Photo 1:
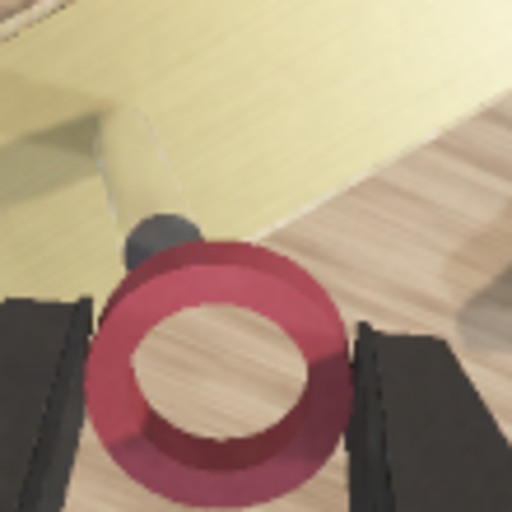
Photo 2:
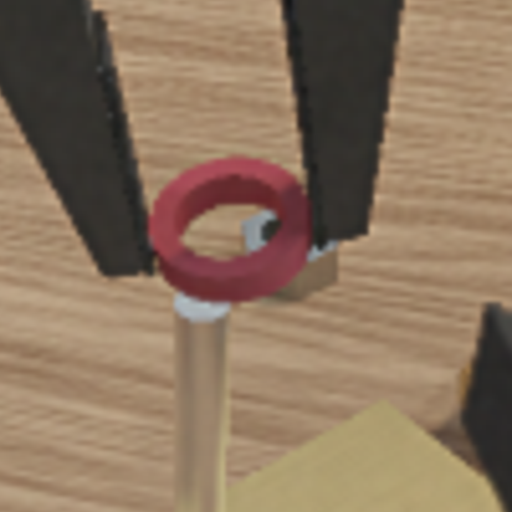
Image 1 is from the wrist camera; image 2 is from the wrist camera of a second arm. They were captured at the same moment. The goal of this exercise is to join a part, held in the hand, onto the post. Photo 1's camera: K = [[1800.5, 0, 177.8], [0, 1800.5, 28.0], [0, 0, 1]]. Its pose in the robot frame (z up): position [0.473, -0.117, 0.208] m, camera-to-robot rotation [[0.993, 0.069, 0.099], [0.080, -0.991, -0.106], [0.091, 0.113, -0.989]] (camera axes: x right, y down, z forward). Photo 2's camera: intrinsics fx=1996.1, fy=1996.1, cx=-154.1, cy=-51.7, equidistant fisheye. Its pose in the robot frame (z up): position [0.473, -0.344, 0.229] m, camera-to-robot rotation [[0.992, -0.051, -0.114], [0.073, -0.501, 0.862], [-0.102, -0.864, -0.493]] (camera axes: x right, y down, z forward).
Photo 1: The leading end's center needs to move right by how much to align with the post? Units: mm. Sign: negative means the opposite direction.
-1.3
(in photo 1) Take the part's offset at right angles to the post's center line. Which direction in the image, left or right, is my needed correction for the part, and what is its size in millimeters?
Left, 1.3 mm
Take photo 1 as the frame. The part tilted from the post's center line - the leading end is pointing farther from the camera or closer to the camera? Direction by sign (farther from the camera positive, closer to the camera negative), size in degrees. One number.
-5
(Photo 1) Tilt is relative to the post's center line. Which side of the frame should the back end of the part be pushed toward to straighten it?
Right
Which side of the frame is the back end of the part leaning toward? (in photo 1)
Left
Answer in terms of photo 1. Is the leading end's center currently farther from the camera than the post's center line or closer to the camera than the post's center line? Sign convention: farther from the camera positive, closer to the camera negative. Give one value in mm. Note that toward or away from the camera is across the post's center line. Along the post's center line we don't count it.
5.6
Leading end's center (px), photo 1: [220, 358]
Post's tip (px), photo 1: [165, 254]
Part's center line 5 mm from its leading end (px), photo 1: [218, 388]
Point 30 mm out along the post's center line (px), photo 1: [203, 364]
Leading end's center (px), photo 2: [233, 244]
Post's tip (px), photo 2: [202, 303]
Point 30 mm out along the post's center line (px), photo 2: [202, 108]
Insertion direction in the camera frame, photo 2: [0.10, 0.86, 0.49]
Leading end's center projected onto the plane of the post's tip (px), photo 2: [232, 325]
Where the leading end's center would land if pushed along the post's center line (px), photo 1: [202, 312]
